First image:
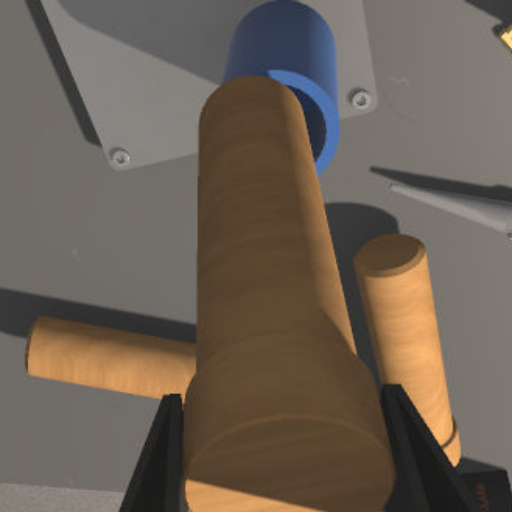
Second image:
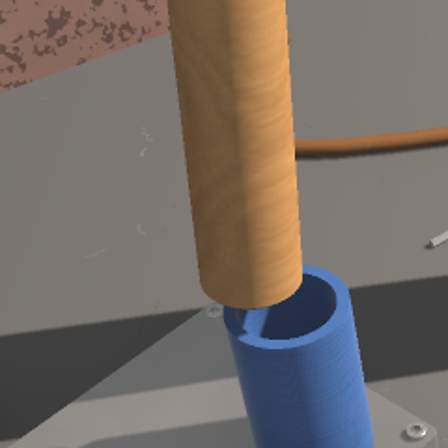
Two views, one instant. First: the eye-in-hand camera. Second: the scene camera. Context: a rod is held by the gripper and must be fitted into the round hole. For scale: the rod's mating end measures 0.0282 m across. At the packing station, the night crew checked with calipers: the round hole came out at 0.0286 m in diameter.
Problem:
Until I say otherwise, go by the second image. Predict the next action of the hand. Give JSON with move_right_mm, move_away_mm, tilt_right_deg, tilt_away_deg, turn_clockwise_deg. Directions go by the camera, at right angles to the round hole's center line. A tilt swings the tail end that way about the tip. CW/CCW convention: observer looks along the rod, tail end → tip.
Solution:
{"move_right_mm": 8.0, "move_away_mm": -3.6, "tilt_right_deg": -6, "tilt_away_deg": -2, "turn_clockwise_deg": 0}
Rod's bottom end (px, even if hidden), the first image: (251, 124)
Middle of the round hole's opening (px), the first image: (275, 134)
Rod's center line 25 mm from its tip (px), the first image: (255, 170)
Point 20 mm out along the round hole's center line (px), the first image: (272, 168)
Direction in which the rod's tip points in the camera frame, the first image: [-0.02, -0.69, 0.73]
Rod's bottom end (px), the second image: (251, 282)
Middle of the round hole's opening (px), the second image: (286, 305)
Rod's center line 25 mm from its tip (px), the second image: (245, 208)
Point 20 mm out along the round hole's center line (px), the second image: (275, 250)
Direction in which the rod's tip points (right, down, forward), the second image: [-0.05, 0.74, 0.67]
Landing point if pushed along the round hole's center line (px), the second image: (256, 303)
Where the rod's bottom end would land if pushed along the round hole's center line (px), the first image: (252, 112)

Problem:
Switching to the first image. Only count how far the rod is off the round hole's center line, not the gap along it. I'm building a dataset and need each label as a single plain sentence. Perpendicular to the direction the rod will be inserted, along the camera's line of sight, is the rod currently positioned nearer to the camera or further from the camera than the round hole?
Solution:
It is positioned nearer to the camera.

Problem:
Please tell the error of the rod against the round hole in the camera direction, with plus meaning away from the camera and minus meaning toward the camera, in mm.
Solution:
-5.6 mm
